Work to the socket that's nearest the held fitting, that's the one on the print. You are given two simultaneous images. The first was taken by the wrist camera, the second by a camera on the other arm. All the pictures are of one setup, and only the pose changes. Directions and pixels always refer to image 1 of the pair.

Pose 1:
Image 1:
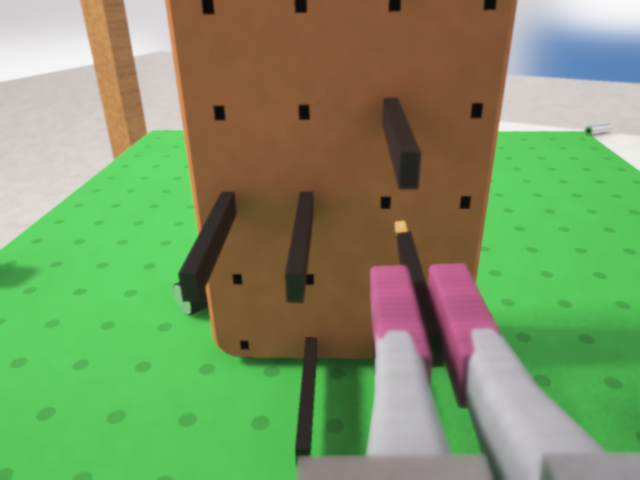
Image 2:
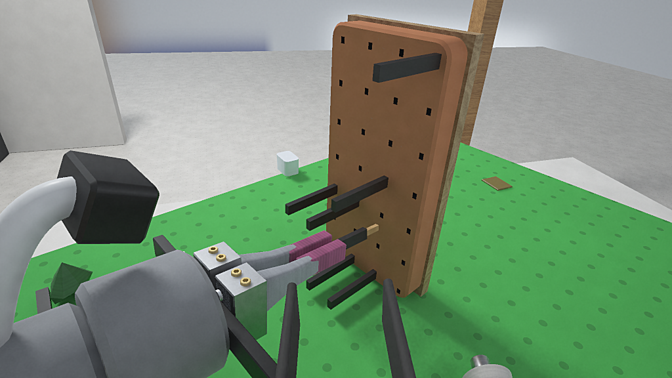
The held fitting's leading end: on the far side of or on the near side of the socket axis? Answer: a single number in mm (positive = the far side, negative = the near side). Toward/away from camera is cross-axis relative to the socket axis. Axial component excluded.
+4.7
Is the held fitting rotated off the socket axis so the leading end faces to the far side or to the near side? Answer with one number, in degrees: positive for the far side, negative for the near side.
+4
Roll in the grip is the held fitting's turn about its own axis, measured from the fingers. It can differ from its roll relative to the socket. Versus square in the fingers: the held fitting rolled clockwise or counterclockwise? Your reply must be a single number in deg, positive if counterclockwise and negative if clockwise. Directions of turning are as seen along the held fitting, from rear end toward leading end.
+6
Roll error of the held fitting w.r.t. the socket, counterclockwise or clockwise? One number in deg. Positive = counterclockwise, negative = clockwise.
+8
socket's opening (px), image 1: [385, 202]
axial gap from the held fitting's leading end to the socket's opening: 8.2 mm

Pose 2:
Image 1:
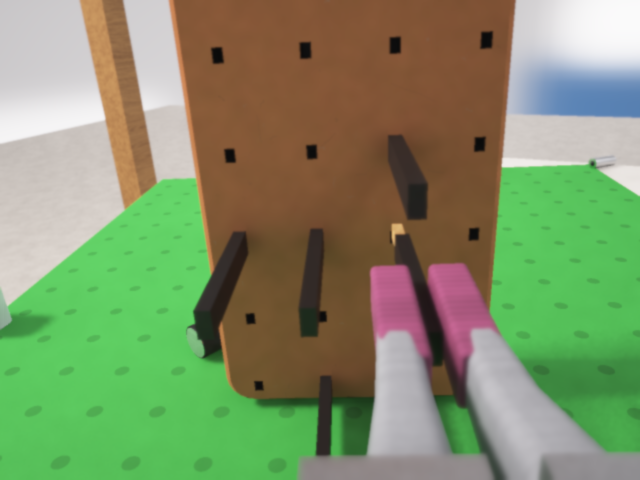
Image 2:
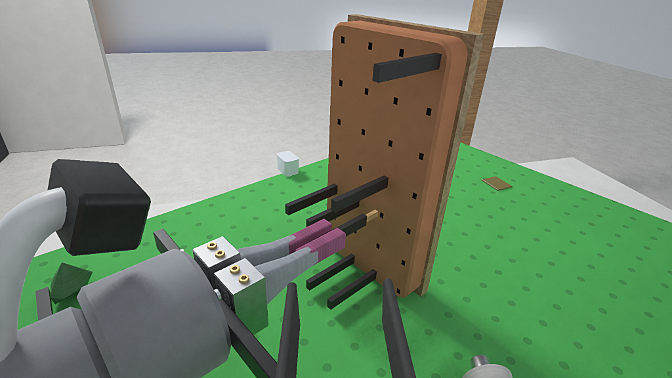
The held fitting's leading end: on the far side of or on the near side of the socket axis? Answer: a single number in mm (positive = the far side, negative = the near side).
-4.5
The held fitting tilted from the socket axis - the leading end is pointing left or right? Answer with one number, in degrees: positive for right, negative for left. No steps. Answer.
-1
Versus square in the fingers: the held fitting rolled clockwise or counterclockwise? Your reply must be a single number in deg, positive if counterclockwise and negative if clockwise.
0
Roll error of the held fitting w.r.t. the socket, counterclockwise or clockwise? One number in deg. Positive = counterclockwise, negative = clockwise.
0
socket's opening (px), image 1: [394, 237]
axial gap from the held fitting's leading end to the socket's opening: 5.9 mm
